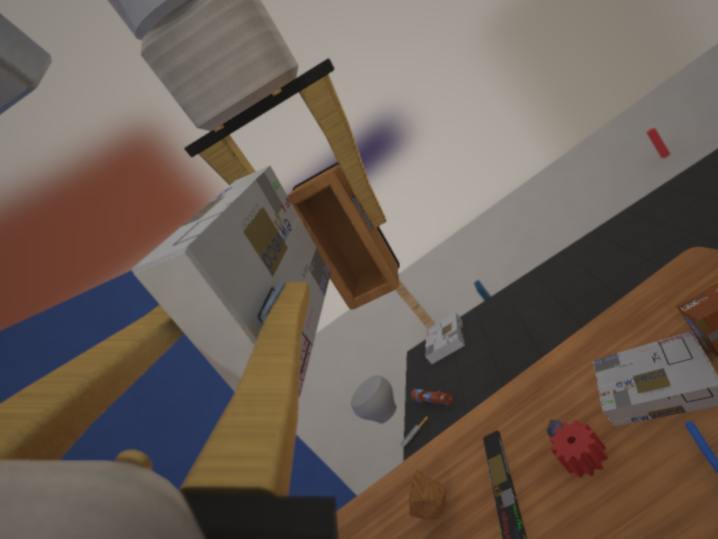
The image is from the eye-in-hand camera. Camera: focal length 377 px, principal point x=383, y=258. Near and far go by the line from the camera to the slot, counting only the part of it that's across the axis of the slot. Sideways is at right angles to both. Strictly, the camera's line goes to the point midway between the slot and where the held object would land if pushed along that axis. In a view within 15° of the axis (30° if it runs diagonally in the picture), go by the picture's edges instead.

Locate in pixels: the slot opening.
x=342, y=245

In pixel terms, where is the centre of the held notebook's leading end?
x=286, y=228

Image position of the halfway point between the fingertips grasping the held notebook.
x=249, y=292

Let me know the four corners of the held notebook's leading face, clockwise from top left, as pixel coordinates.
x=238, y=180, x=269, y=166, x=329, y=272, x=301, y=282

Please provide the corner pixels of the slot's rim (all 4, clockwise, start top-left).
x=295, y=205, x=329, y=186, x=386, y=283, x=354, y=298

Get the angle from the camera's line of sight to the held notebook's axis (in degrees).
28°

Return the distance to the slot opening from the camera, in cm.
22.7 cm

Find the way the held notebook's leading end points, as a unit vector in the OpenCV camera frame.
[0.01, -0.48, 0.88]

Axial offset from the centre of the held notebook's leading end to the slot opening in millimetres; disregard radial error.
24.2 mm

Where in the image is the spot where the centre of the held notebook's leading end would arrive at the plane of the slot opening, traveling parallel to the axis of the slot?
x=297, y=216

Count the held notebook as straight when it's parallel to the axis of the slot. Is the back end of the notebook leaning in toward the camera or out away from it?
away

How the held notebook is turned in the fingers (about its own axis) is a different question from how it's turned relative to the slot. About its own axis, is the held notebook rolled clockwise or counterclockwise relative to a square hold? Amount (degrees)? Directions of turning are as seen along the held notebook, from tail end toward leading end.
Counterclockwise, 22°

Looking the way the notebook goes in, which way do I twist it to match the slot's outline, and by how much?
Counterclockwise, 6°

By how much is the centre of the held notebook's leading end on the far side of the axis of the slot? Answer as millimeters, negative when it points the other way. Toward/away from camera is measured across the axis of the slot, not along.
-2.2
